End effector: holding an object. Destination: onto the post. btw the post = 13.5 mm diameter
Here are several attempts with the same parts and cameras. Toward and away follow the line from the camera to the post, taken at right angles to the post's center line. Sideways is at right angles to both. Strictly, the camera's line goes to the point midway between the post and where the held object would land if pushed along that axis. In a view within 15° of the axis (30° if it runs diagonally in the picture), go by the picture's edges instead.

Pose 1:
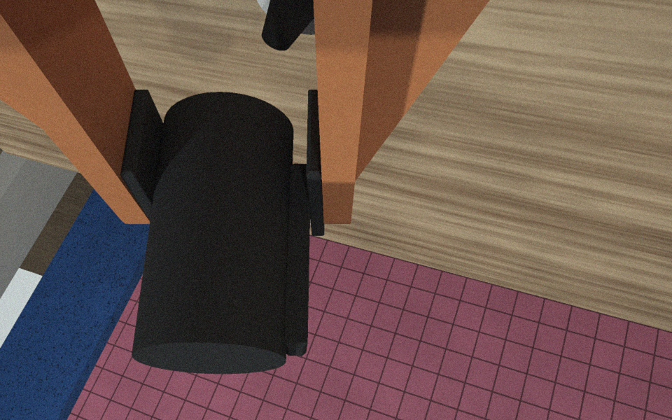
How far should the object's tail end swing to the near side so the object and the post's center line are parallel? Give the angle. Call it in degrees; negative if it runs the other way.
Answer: -8

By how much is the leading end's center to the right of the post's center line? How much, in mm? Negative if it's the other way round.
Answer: -0.1

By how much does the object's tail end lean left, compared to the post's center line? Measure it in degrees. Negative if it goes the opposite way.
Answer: -18
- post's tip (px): (275, 40)
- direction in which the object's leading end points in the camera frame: [0.00, -0.91, 0.42]

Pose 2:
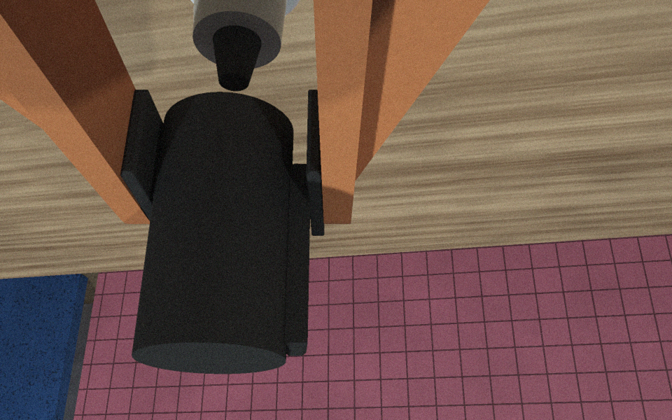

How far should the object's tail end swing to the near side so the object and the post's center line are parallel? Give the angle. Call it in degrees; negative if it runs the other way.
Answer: 0

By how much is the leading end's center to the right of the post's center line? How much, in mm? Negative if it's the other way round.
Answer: 0.0

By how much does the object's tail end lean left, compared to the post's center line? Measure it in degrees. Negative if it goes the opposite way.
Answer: 0
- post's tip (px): (233, 82)
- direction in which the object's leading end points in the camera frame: [0.00, -0.91, 0.42]

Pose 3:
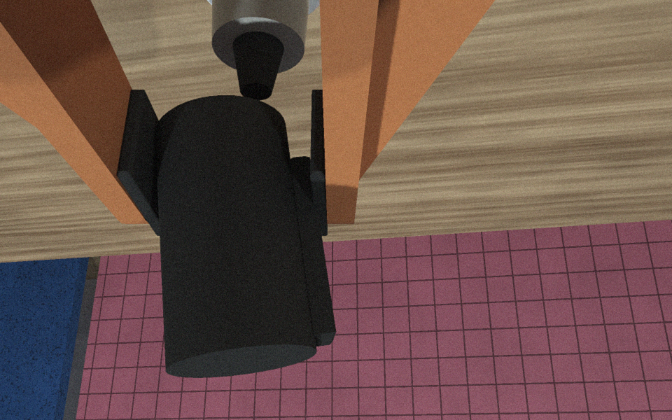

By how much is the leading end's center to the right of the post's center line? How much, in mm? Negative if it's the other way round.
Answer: -4.0

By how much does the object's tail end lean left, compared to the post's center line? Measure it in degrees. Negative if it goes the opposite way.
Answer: -8
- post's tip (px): (255, 91)
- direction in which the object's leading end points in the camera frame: [-0.15, -0.91, 0.38]

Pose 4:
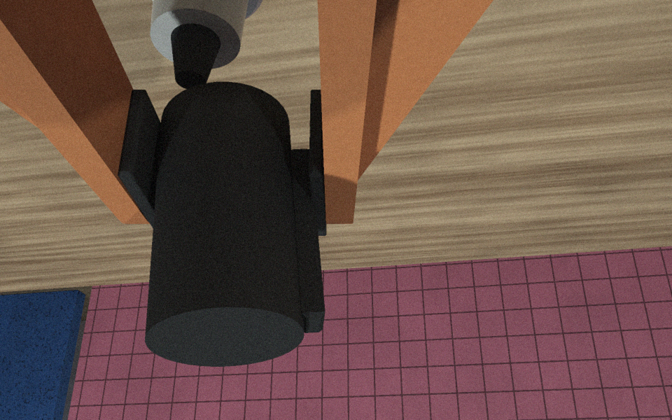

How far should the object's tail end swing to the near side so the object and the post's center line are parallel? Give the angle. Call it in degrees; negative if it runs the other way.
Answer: -7

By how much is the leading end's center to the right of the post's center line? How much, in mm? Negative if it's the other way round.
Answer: 5.2

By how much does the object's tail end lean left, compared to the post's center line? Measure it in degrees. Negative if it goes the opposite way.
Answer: -4
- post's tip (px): (190, 80)
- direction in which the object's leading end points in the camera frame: [-0.09, -0.84, 0.54]

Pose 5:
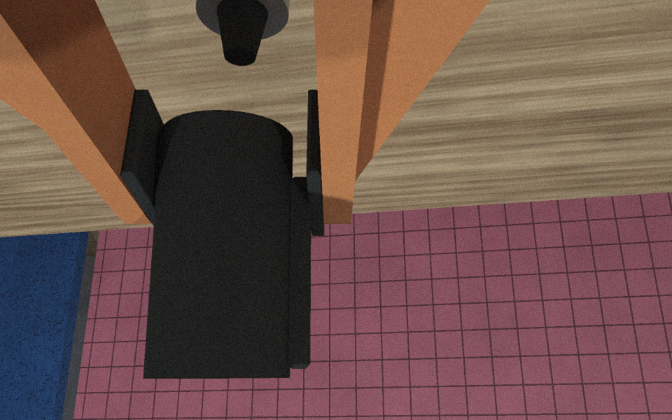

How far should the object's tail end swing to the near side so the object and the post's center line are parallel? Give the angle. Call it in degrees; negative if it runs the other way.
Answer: 6

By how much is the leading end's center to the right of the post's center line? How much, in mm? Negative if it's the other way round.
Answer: -0.9

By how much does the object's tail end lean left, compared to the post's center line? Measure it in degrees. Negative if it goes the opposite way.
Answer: -1
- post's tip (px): (239, 57)
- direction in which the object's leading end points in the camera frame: [-0.01, -0.97, 0.25]

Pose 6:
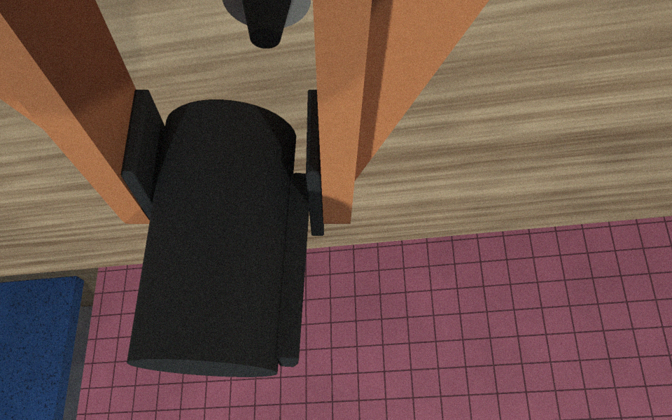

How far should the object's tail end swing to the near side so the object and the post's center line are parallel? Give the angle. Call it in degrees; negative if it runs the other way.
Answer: 5

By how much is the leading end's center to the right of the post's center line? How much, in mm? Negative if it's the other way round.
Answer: -3.7

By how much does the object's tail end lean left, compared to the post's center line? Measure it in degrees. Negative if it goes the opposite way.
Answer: 3
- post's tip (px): (265, 38)
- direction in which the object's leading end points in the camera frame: [0.05, -0.94, 0.35]

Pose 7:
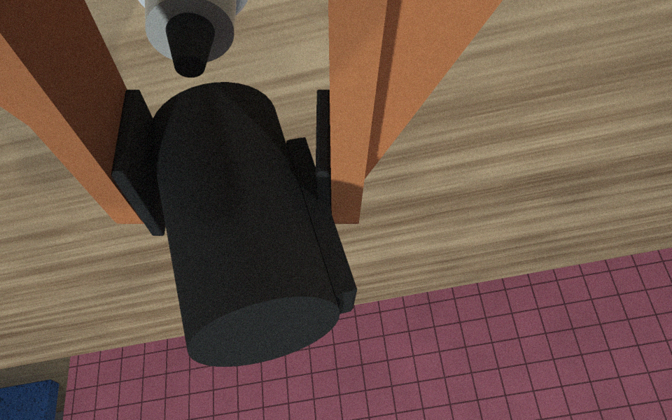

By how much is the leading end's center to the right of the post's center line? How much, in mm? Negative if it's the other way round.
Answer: 3.3

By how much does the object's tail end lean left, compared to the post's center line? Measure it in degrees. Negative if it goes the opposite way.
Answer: -10
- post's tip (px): (189, 67)
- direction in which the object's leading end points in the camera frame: [-0.28, -0.81, 0.51]
